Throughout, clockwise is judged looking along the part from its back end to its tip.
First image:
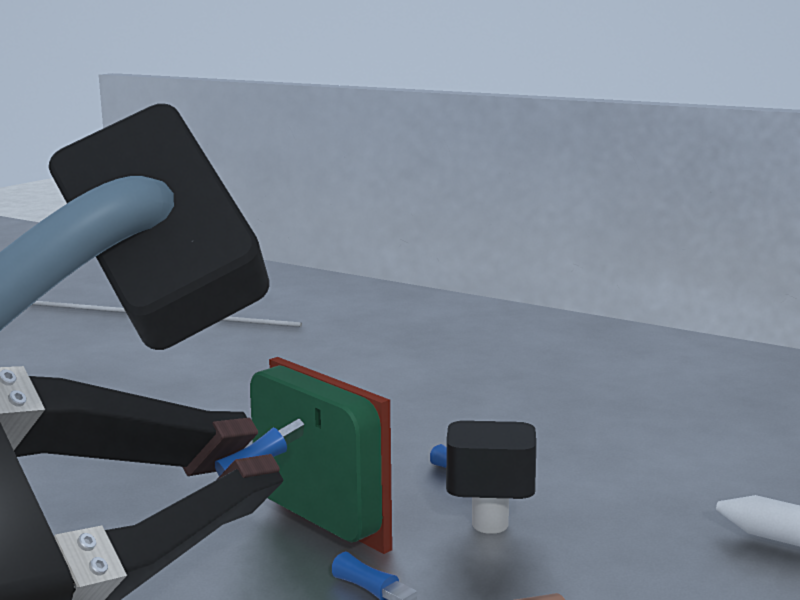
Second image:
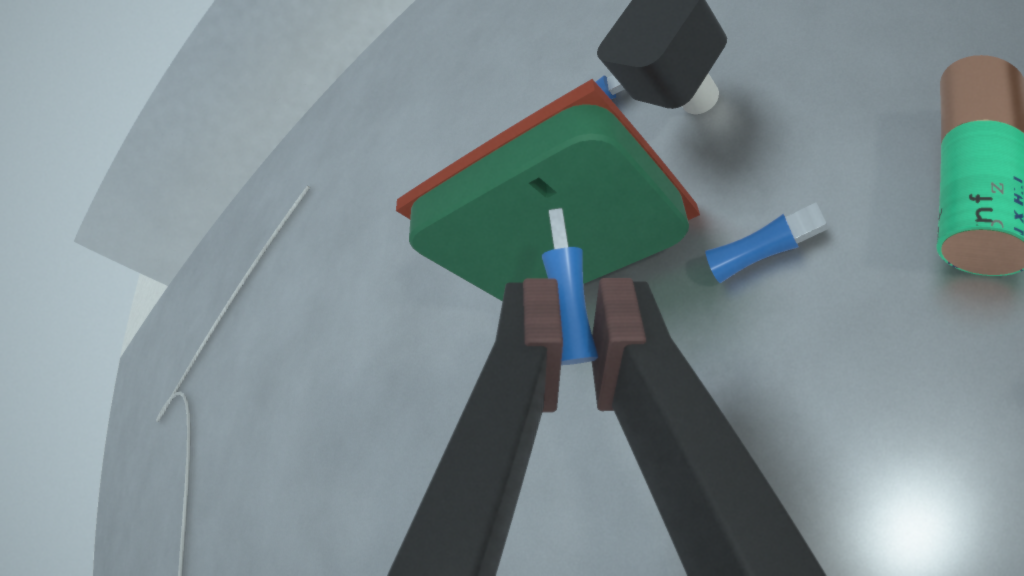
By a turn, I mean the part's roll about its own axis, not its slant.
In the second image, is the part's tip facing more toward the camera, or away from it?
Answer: away
